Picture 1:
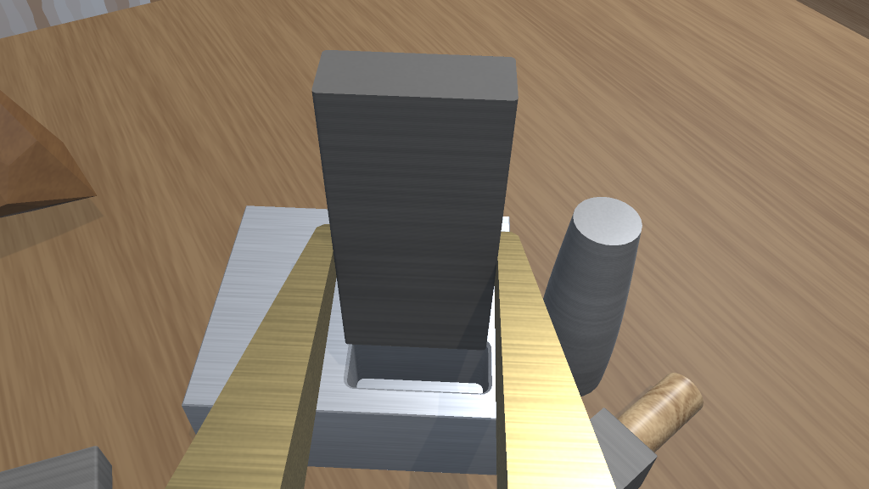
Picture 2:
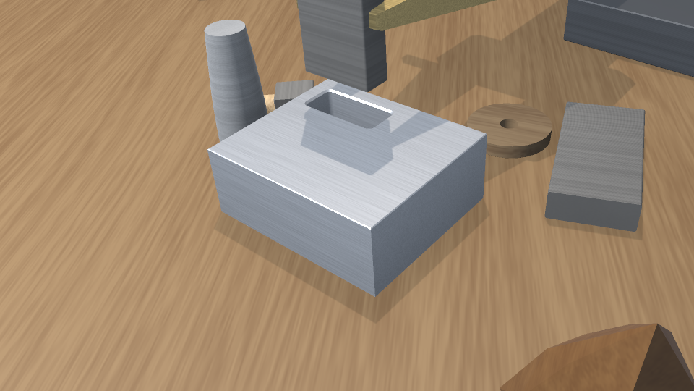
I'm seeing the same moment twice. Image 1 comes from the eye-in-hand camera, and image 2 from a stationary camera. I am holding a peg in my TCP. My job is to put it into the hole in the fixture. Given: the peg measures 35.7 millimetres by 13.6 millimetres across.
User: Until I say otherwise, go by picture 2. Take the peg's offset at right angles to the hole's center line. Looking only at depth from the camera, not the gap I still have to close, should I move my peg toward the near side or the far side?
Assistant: Toward the far side.
